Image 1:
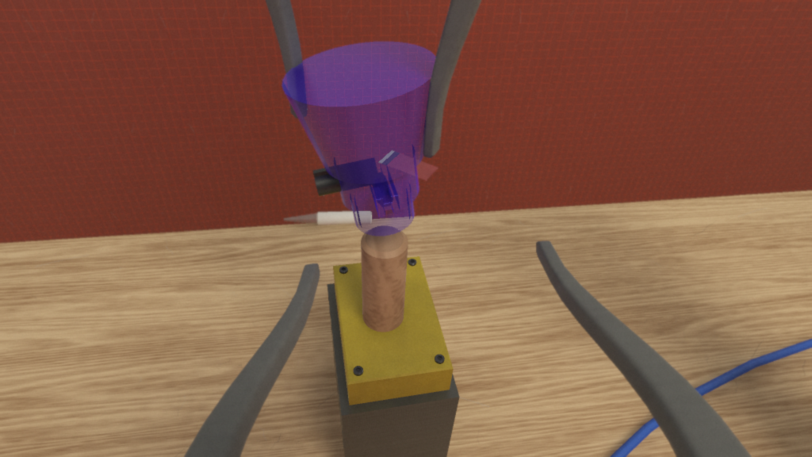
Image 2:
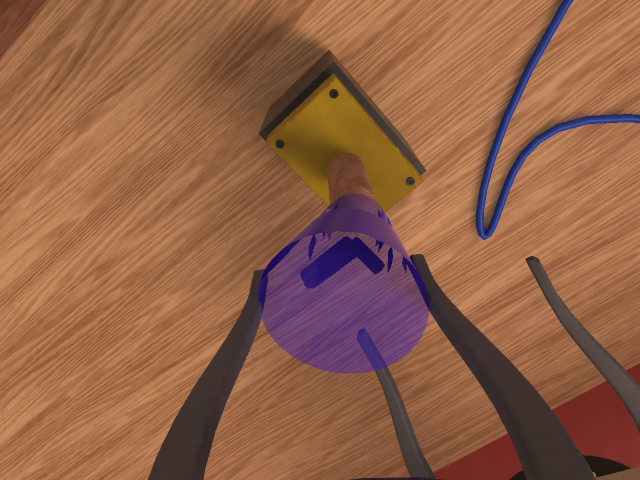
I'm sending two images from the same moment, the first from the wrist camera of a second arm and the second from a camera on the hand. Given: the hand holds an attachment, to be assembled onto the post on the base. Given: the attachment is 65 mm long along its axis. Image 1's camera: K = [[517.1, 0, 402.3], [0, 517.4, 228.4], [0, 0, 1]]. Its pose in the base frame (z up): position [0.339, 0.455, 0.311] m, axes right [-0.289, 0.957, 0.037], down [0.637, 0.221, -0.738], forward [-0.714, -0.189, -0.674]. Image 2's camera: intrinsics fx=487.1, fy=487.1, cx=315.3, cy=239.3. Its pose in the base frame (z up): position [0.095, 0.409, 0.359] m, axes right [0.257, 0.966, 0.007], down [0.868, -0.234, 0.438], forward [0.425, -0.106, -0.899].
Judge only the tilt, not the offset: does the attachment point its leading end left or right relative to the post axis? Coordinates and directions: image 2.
Right
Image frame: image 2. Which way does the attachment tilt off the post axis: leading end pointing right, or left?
Right
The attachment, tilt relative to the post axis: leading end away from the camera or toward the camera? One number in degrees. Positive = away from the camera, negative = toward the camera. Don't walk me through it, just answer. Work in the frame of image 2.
0
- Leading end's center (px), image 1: [384, 217]
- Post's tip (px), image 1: [384, 238]
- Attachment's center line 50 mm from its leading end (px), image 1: [366, 109]
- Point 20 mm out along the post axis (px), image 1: [385, 203]
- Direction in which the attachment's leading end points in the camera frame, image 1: [0.11, 0.77, 0.63]
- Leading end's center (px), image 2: [356, 220]
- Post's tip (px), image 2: [353, 208]
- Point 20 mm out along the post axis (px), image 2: [357, 226]
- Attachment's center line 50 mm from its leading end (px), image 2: [345, 283]
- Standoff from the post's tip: 12.7 mm
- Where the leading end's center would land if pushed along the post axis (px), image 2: [353, 209]
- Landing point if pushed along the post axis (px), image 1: [384, 239]
